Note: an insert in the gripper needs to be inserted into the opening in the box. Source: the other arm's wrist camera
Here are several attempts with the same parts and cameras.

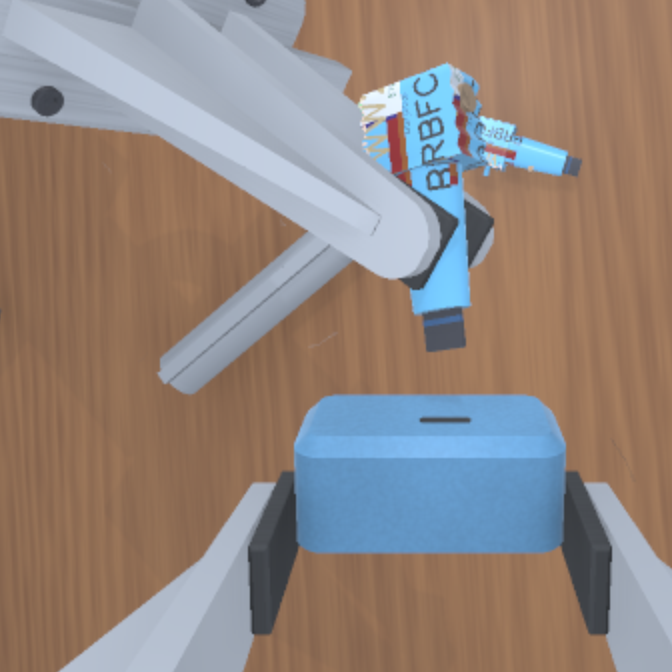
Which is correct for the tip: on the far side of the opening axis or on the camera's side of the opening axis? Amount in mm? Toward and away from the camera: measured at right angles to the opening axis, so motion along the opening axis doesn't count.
0.3 mm to the camera's side
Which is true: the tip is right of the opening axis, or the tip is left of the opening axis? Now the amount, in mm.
0.1 mm right

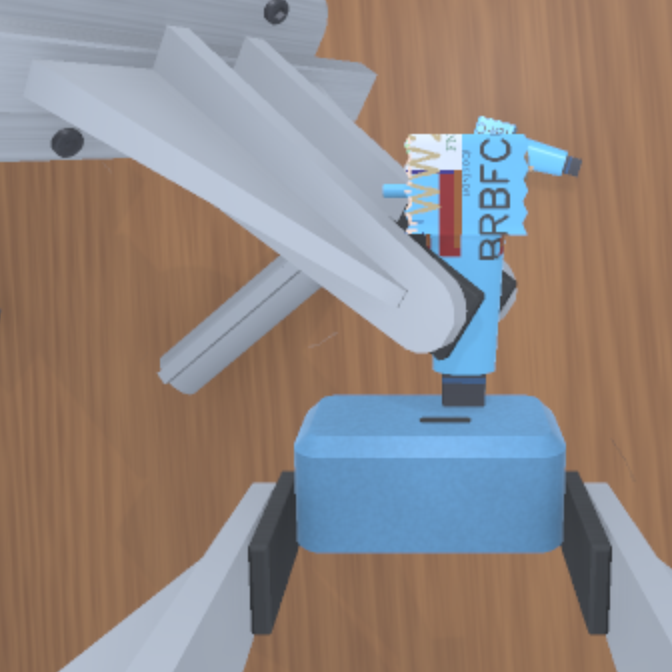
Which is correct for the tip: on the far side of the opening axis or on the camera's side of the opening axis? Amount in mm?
2.7 mm to the far side
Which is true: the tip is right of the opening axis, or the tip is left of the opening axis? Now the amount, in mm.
2.6 mm right

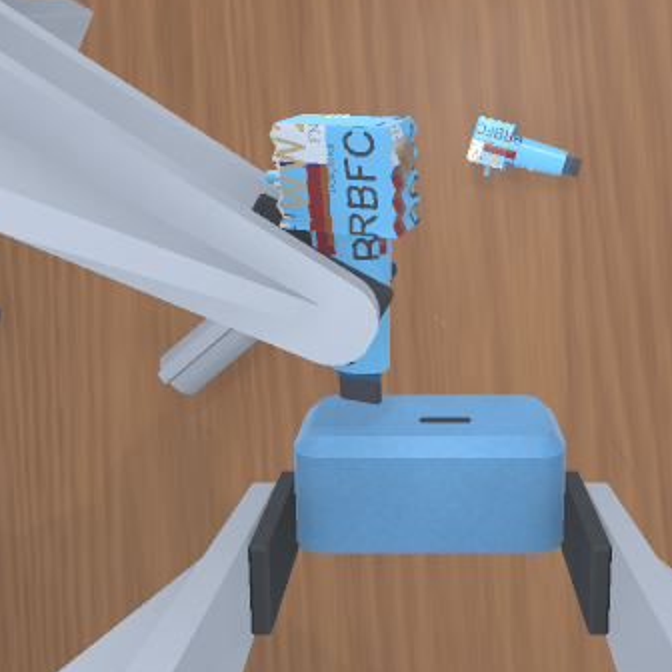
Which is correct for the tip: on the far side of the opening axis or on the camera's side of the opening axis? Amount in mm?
0.6 mm to the camera's side
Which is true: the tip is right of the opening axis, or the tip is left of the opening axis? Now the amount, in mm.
11.8 mm left

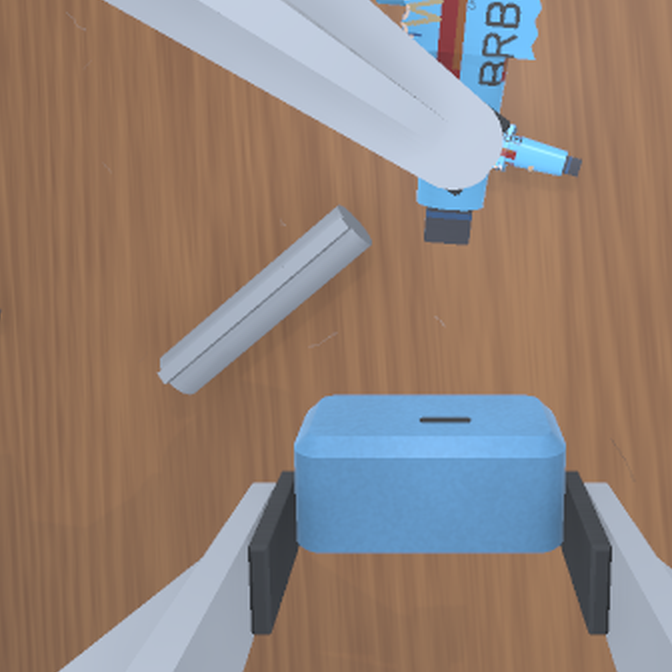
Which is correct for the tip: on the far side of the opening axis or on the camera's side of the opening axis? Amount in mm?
1.3 mm to the far side
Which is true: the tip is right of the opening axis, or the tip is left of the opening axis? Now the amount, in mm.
0.0 mm

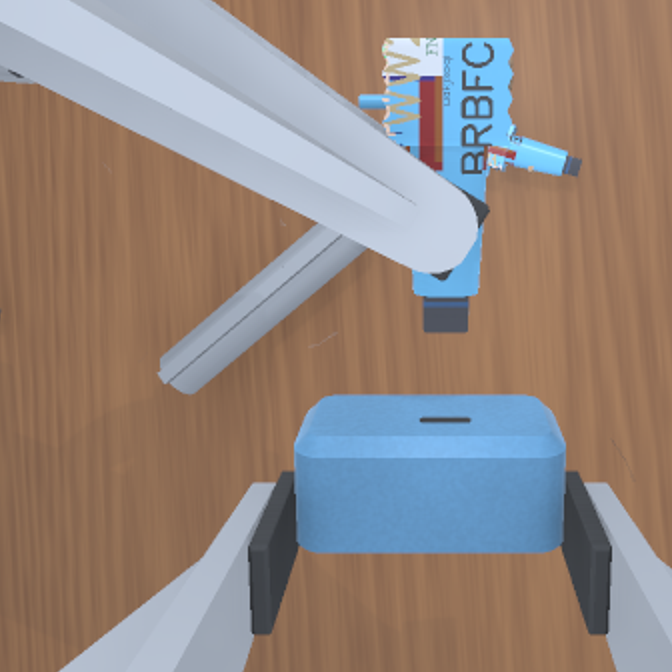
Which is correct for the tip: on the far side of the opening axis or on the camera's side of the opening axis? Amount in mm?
0.0 mm
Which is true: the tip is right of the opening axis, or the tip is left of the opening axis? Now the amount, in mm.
0.0 mm

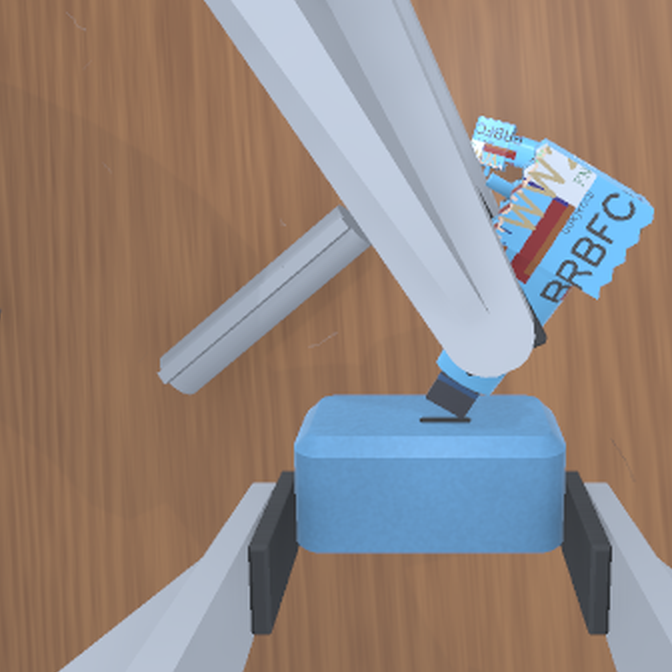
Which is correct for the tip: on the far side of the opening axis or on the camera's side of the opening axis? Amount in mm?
0.1 mm to the camera's side
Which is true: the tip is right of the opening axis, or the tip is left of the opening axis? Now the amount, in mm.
0.1 mm left

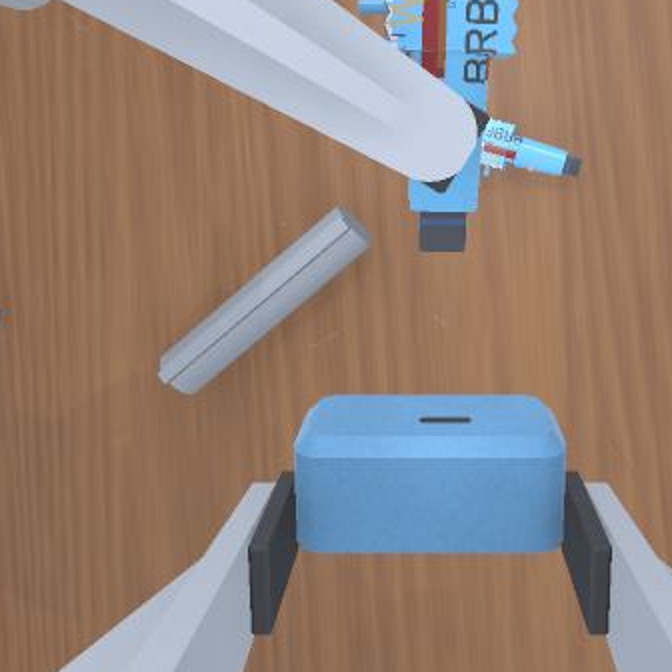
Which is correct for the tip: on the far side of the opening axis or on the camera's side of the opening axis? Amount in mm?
1.3 mm to the camera's side
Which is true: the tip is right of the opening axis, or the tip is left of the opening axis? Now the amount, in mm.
0.5 mm left

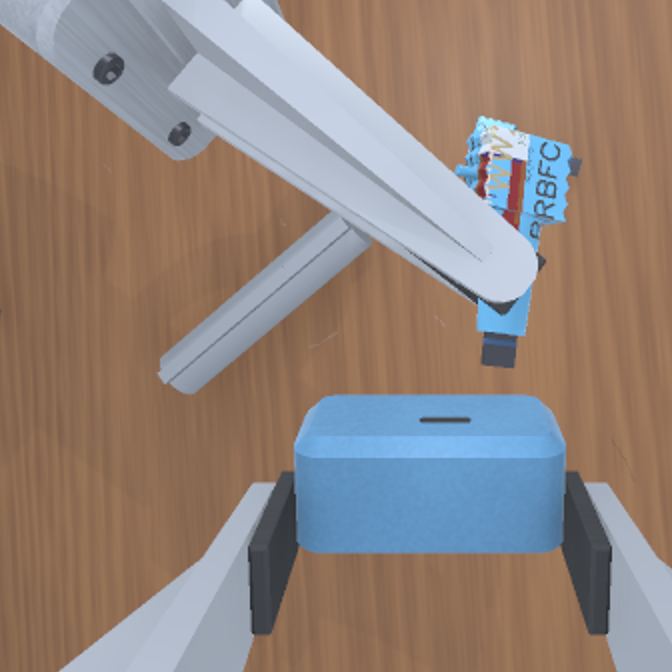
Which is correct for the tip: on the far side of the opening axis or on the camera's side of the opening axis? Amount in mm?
19.1 mm to the far side
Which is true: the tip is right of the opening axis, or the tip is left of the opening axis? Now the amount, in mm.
7.9 mm right
